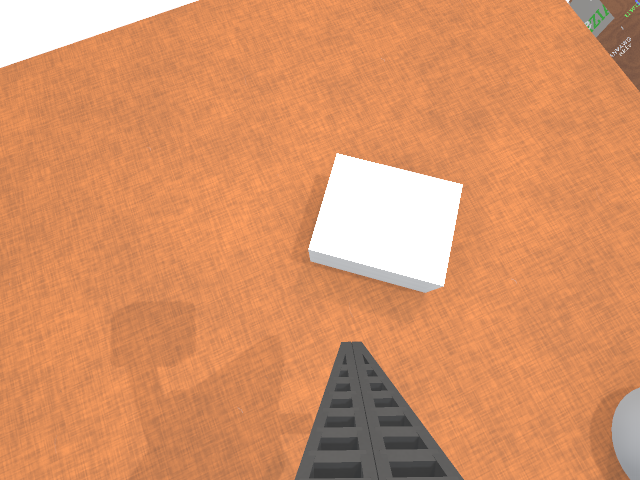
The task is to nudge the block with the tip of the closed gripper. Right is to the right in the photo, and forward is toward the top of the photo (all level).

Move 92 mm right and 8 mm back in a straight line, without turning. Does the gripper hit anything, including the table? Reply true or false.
false
